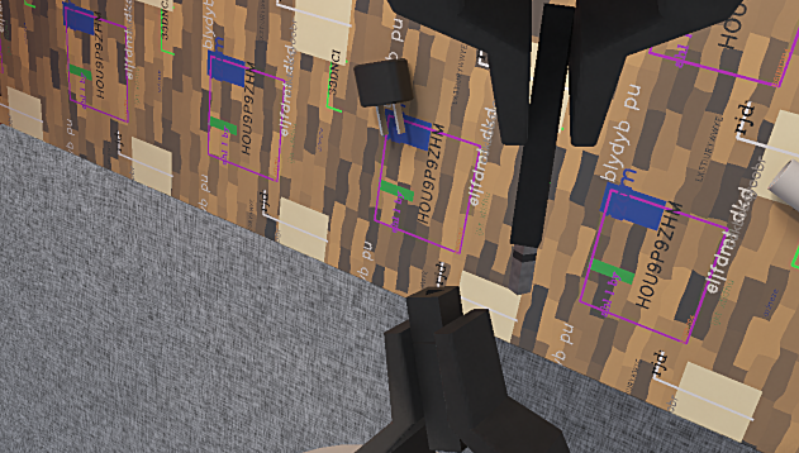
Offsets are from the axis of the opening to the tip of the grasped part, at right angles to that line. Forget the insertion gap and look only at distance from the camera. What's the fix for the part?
Move it away from the camera.

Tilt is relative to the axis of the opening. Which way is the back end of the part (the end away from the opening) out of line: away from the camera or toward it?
Toward it

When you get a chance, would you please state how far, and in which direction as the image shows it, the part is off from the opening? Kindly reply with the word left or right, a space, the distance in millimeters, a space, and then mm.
right 16.9 mm

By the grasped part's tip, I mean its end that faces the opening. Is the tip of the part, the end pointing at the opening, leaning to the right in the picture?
No

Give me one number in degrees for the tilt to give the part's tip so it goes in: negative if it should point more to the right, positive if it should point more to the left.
-15.5°

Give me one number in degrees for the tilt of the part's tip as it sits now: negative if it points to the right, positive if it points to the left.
+15.5°
